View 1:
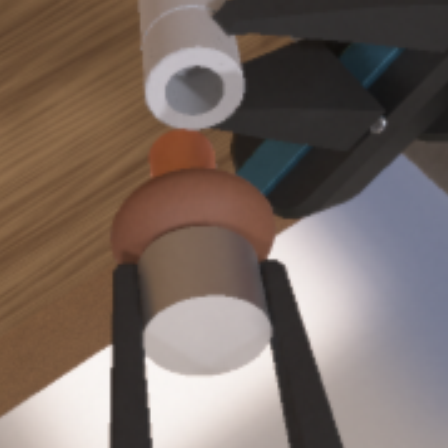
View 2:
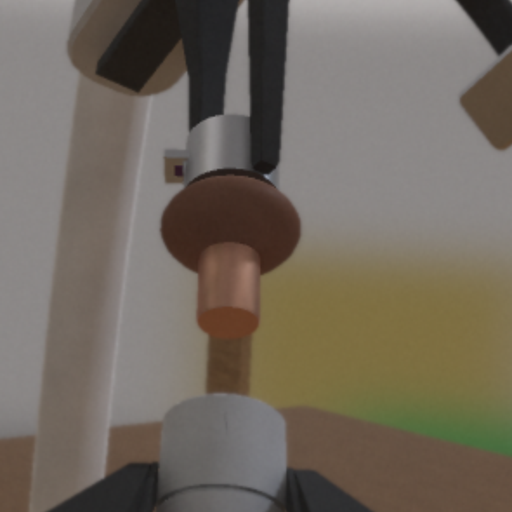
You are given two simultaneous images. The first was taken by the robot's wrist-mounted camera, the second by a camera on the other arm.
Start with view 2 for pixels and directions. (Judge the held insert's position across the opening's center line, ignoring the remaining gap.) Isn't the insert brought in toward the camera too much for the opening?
No

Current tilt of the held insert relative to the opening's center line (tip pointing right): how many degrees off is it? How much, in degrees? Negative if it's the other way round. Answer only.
+1

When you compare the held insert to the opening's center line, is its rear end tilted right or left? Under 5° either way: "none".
none
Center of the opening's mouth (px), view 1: [194, 91]
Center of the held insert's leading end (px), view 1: [180, 152]
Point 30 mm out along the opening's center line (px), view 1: [207, 194]
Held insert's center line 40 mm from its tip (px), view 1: [205, 332]
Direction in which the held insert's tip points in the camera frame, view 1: [-0.02, -0.72, 0.69]
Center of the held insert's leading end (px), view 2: [228, 323]
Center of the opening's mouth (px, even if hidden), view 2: [224, 423]
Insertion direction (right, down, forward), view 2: [-0.04, 0.76, -0.65]
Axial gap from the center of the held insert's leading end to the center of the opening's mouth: 22 mm
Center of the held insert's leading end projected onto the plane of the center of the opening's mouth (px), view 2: [223, 438]
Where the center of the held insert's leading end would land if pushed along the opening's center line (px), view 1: [173, 80]

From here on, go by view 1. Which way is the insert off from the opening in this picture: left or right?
left
